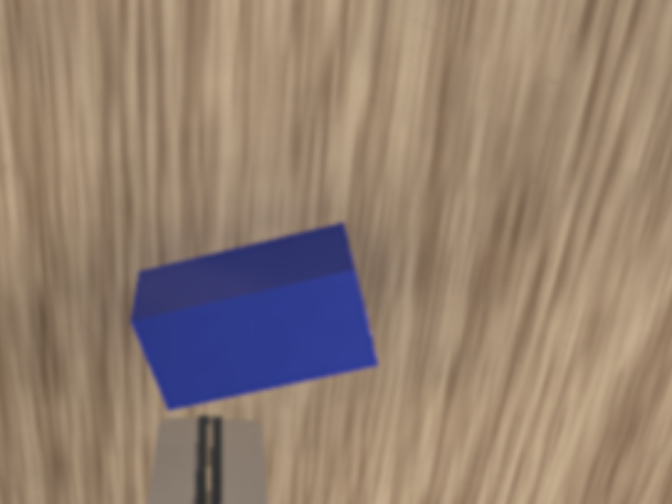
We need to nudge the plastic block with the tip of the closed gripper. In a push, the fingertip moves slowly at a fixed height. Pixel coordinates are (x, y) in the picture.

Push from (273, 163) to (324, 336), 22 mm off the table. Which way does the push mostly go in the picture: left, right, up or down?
down

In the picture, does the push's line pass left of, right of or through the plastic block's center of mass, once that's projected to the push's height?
Right of it

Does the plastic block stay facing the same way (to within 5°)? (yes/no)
no
